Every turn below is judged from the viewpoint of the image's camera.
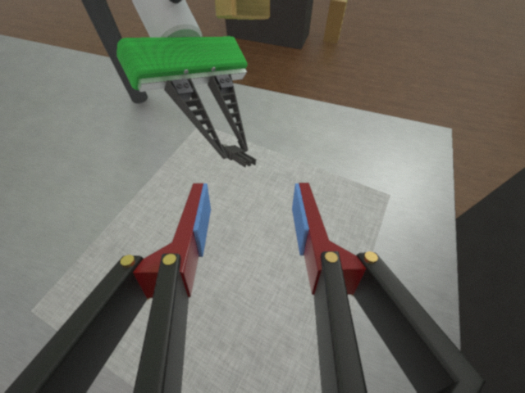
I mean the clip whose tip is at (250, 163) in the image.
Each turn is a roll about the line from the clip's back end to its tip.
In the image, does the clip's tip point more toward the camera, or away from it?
toward
